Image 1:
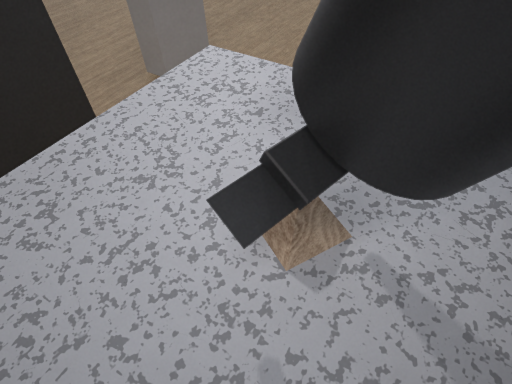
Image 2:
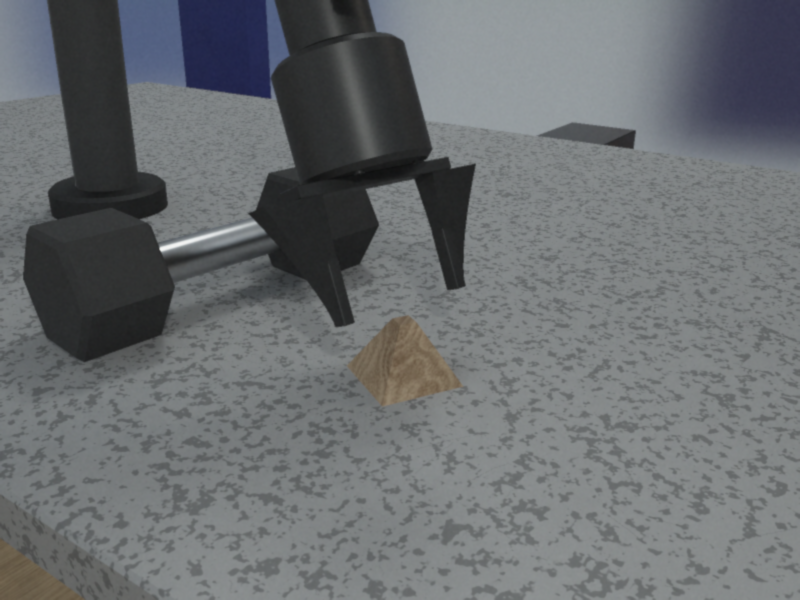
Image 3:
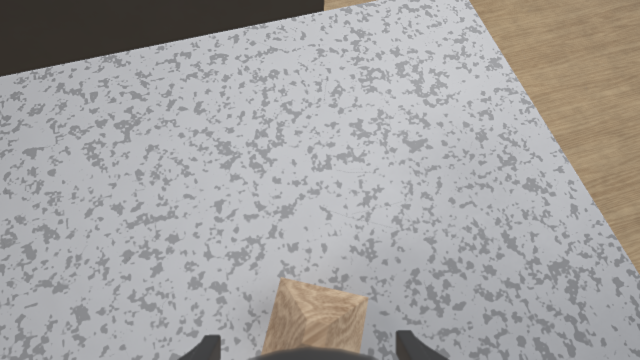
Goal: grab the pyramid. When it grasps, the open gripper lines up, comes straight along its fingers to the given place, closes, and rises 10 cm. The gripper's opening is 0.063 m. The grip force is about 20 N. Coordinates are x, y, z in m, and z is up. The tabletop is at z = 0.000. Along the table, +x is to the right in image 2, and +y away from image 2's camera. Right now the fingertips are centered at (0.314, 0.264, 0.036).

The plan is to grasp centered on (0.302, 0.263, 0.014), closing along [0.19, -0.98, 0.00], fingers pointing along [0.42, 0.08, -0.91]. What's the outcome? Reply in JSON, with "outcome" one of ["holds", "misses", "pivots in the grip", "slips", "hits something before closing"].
{"outcome": "slips"}
